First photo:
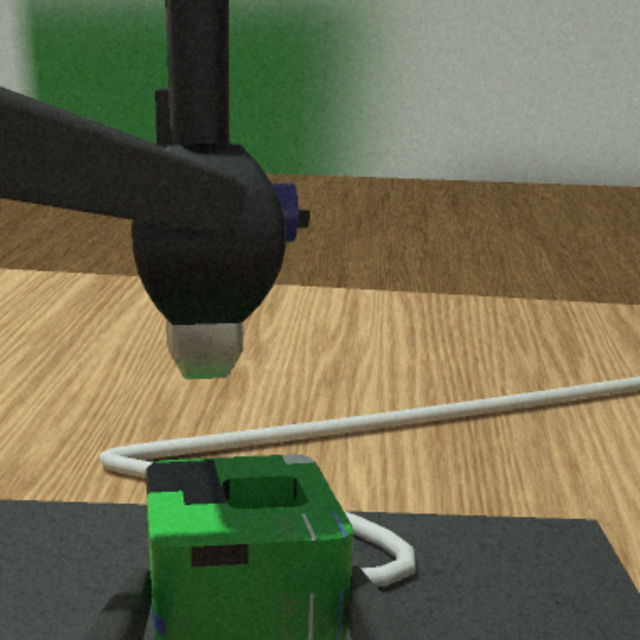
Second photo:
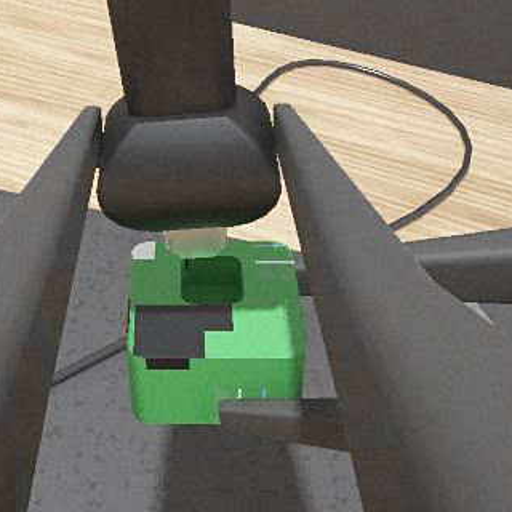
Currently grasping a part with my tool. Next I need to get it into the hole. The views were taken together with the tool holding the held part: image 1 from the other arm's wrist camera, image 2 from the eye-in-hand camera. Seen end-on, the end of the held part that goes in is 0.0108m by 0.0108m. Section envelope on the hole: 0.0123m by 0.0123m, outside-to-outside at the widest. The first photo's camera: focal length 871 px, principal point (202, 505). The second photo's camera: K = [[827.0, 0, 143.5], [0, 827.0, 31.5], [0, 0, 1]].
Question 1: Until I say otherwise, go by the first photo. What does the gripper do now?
Tilt the part's tail end 4.5 degrees toward the viewer, pivoting on its tip. Shift the part 9.0 mm to the right and 1.7 mm toward the viewer. Then push it straight in.

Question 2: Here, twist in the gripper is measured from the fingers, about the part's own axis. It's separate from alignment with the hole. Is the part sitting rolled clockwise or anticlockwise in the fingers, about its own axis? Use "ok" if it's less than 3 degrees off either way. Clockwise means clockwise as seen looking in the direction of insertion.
ok

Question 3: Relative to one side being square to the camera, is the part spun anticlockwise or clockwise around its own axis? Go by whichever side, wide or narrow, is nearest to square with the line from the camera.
Anticlockwise
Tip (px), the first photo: (204, 374)
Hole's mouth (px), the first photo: (264, 491)
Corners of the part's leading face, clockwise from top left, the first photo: (181, 371), (224, 369), (229, 377), (184, 379)
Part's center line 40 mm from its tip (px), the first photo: (197, 78)
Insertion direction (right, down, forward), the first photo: [0.02, 0.91, 0.40]
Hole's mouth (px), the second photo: (211, 279)
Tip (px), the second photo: (198, 244)
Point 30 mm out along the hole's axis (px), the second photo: (211, 161)
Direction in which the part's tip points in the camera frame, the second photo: [0.12, 0.85, 0.51]
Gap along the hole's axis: 18.3 mm
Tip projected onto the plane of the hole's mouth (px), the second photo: (198, 314)
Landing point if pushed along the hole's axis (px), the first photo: (206, 487)
